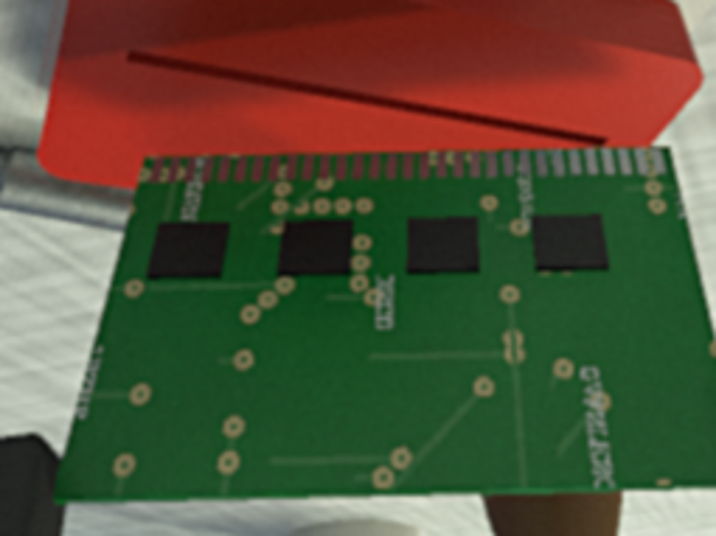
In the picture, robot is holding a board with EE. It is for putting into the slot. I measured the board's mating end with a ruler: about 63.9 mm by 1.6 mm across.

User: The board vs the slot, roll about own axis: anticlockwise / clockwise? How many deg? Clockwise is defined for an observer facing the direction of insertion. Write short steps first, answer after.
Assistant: Across its leading end, its midline runs from (155, 158) to (660, 149)
Matched to the slot, that would run from (154, 97) to (631, 204)
So it's rolled about 22° anticlockwise
Answer: anticlockwise, 22°
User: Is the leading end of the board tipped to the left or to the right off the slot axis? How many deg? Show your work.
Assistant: Leading end at (408, 154)
30 mm back along its center line: (404, 407)
If it were straight, that would be at (421, 411)
The difference has a component of 17.3 px to the left
At about 10.19 px/mm, that's 17.3 / 10.19 = 1.7 mm
Its back end leans asin(1.7 / 30) = 3° that way, so its leading end points to the right
Answer: right, 3°
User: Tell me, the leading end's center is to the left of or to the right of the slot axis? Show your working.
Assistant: Leading end at (408, 154), slot at (385, 102)
Gap along the axis ≈ 8.0 mm
Pushed straight in, it lands at (405, 101)
Its miss has a component of 20.6 px to the right
Scale that way ≈ 7.81 px/mm
Offset = 20.6 / 7.81 = 2.6 mm
Answer: right
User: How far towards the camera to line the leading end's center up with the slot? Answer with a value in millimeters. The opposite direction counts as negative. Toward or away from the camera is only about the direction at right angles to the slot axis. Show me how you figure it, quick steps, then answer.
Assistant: Leading end at (408, 154), slot at (385, 102)
Gap along the axis ≈ 8.0 mm
Pushed straight in, it lands at (405, 101)
Its miss has a component of 0.2 px nearer to the camera
Scale that way ≈ 4.83 px/mm
Offset = 0.2 / 4.83 = 0.0 mm
Answer: 0.0
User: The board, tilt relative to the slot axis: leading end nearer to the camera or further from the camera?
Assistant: further
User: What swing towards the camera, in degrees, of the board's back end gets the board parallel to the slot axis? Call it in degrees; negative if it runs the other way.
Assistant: -2
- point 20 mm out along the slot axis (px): (389, 245)
